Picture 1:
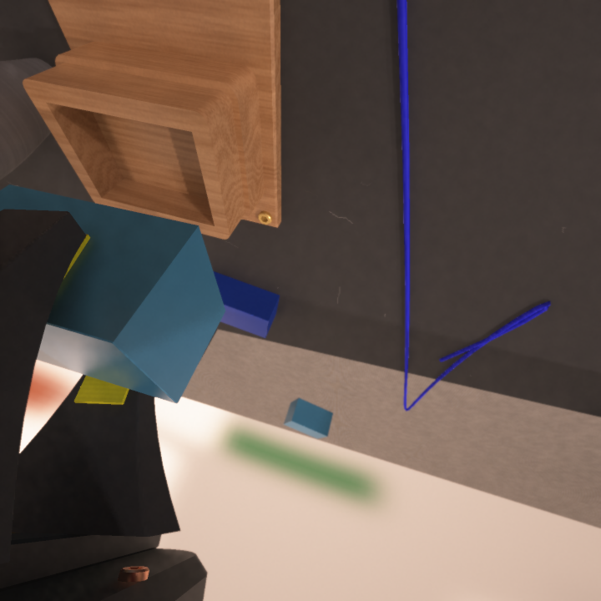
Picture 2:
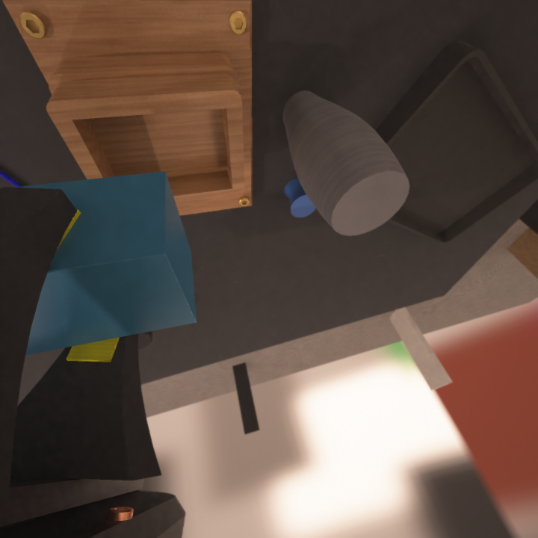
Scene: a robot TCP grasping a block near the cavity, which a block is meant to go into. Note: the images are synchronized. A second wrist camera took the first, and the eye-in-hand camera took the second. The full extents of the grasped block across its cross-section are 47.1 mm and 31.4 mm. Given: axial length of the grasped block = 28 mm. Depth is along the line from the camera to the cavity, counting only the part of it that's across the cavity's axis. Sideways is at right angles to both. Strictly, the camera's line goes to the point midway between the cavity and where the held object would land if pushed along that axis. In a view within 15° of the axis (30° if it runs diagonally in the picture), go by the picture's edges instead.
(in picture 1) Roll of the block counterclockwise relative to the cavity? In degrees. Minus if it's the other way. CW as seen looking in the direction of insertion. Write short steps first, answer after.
Across its leading end, its midline runs from x=55, y=236 to x=214, y=275
Matched to the cavity, that would run from x=54, y=235 to x=215, y=276
So it's rolled about 1° counterclockwise
Answer: 1
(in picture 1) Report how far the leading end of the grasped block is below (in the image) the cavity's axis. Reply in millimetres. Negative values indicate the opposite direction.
13.9
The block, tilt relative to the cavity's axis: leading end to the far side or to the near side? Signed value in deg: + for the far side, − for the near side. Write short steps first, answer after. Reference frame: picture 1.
Leading end at x=131, y=254
20 mm back along its center line: x=77, y=317
If it were straight, that would be at x=75, y=316
The difference has a component of 0.6 px to the near side
At about 1.36 px/mm, that's 0.6 / 1.36 = 0.4 mm
Its rear end leans asin(0.4 / 20) = 1° that way, so its leading end points to the far side
Answer: 1
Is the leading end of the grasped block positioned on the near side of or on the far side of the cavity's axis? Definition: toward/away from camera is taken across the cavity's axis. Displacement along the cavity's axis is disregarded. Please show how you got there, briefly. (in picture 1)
Picture 1: leading end at x=131, y=254, cavity at x=138, y=170
Picture 2: leading end at x=97, y=227, cavity at x=166, y=160
Let g be the gap along the axis, d the offset away from picture 1's camera, and s the offset downward in picture 1
s ≈ 13.9 mm
In picture 1 it looks 16.4 mm out along the axis: 0.79 g + 0.61 d - 0.05 s = 16.4
In picture 2 it looks 19.6 mm out along the axis: 0.51 g - 0.67 d - 0.53 s = 19.6
Solving: g = 33.2 mm, d = -15.0 mm
Answer: Near side
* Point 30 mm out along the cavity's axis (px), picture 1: x=72, y=227
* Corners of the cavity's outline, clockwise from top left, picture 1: x=45, y=102, x=191, y=131, x=214, y=226, x=101, y=197
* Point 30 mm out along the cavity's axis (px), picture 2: x=170, y=213
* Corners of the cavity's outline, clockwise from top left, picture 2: x=72, y=119, x=226, y=108, x=232, y=188, x=116, y=203
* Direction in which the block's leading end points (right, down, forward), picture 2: [-0.22, -0.79, 0.57]
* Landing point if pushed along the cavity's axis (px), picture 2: x=107, y=164
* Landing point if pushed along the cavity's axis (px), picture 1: x=194, y=185
